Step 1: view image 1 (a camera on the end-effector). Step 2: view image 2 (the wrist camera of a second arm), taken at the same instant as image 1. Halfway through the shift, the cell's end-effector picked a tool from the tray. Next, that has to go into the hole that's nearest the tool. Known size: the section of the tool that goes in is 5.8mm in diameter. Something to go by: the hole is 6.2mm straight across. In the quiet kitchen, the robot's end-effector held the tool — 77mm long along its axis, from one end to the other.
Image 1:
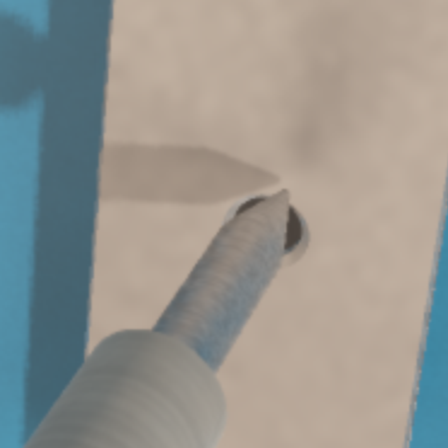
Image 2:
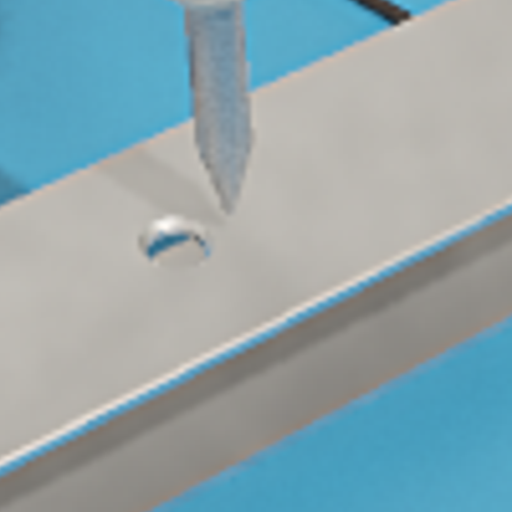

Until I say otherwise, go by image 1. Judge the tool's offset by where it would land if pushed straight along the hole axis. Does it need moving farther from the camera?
Yes.
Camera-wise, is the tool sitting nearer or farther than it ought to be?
nearer
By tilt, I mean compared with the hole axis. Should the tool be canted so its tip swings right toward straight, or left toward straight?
Left
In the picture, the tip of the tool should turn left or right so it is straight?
left
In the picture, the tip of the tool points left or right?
right
